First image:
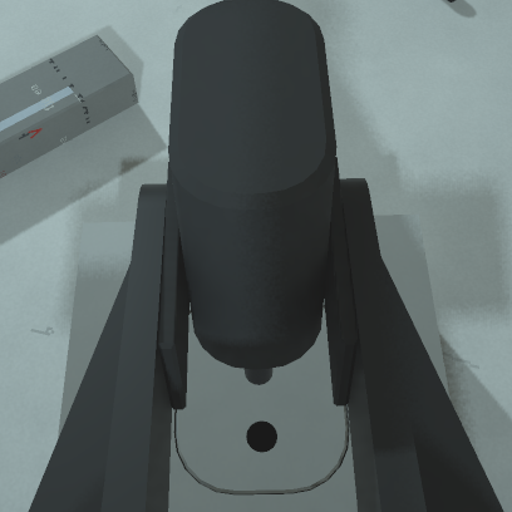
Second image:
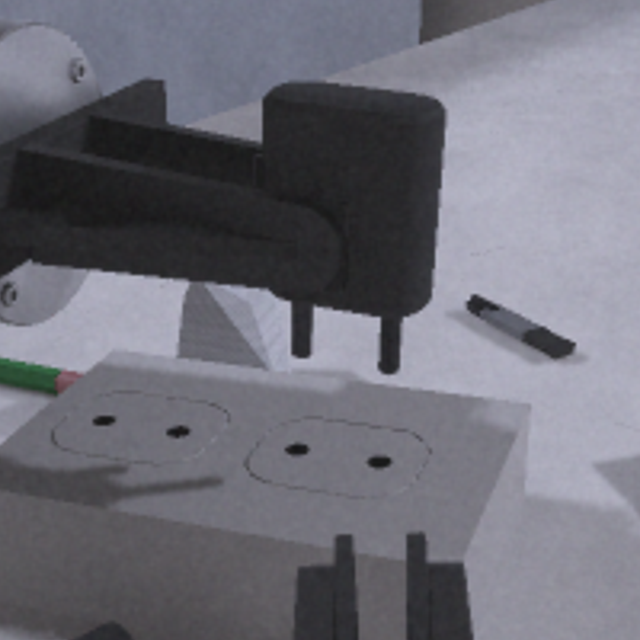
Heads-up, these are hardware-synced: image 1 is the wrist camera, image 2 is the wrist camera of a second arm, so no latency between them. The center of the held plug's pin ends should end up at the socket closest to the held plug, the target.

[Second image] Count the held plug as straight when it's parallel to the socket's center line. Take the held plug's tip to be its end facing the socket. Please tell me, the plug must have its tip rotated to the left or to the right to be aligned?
To the right.

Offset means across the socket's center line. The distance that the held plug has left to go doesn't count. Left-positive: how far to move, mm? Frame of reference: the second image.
2.0 mm

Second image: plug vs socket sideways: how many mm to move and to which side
2.0 mm, left
